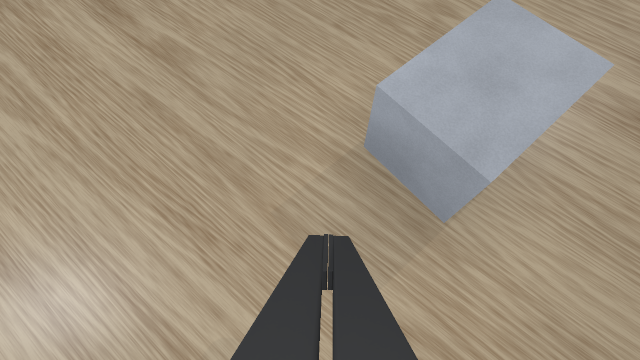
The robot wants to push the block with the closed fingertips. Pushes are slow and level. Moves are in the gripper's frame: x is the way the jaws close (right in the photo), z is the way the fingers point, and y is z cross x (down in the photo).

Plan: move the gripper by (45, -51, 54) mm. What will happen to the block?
It slides, and turns clockwise by about 20° (seen from above).

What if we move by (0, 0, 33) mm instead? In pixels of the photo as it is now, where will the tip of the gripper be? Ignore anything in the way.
(329, 201)

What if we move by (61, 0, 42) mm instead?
(460, 195)

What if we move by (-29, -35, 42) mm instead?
(265, 118)

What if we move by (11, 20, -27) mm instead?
(361, 349)

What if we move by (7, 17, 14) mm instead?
(345, 260)

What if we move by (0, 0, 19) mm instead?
(329, 215)
